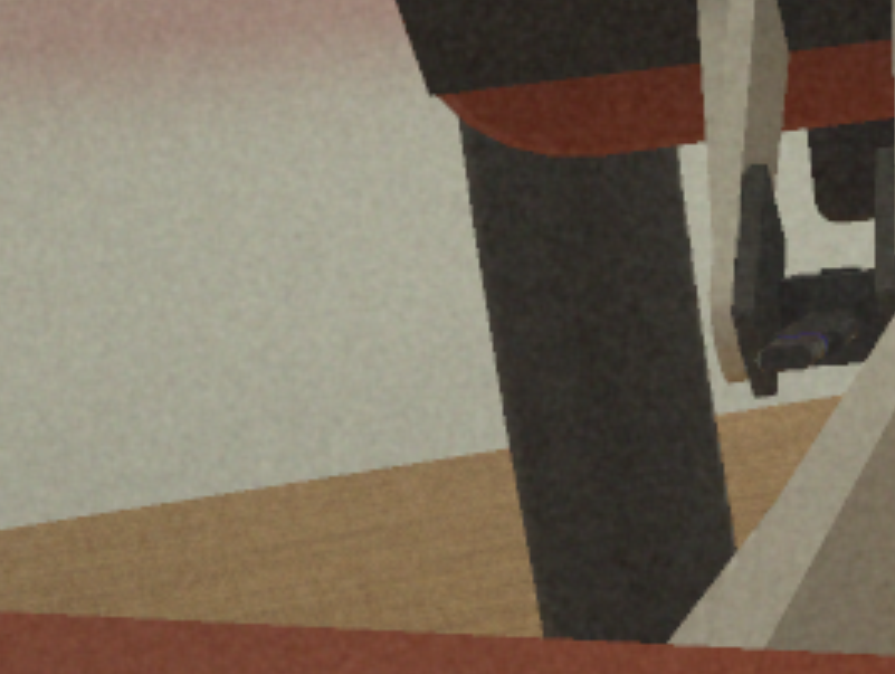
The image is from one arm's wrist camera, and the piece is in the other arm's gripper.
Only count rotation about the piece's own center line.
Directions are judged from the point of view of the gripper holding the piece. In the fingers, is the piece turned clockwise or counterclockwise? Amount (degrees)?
4 deg counterclockwise
